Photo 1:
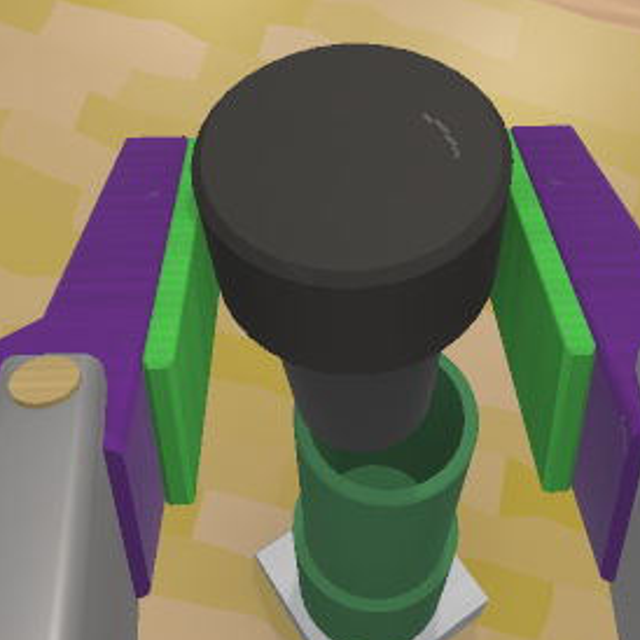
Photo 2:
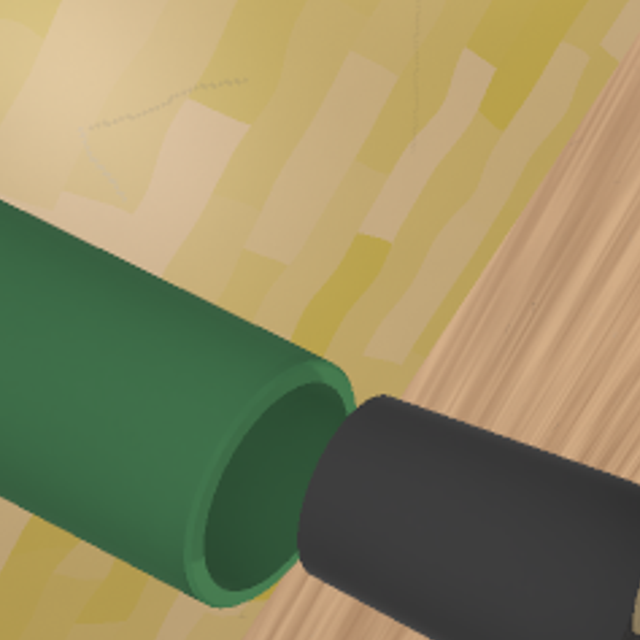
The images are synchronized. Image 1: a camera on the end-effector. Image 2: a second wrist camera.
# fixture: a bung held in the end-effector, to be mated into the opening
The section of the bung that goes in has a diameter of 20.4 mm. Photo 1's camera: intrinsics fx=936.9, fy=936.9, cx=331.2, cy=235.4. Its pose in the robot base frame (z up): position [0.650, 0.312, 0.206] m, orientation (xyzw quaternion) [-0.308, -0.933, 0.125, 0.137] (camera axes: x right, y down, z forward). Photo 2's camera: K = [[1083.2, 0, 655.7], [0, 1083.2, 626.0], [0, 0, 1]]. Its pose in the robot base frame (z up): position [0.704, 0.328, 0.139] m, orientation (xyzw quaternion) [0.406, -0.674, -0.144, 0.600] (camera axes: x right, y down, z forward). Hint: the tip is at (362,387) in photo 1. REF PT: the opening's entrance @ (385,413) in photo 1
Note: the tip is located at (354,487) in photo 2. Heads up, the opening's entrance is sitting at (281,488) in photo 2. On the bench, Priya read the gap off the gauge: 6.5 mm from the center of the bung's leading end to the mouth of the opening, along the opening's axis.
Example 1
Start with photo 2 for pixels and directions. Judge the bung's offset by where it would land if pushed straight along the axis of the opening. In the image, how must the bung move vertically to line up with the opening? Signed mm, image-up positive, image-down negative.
-3.1 mm
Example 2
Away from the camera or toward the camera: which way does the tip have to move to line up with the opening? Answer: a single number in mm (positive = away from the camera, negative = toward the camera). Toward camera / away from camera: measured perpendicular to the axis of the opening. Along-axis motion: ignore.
1.1
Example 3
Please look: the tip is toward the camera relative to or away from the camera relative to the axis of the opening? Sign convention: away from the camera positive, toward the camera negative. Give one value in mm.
-1.1
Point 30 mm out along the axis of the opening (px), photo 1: (397,295)
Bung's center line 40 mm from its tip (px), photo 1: (352,188)
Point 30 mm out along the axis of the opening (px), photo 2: (572,636)
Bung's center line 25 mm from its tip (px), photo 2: (608,599)
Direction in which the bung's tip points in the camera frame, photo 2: [-0.91, -0.40, 0.10]
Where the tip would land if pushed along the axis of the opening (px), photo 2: (291,455)
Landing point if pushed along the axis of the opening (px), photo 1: (361,409)
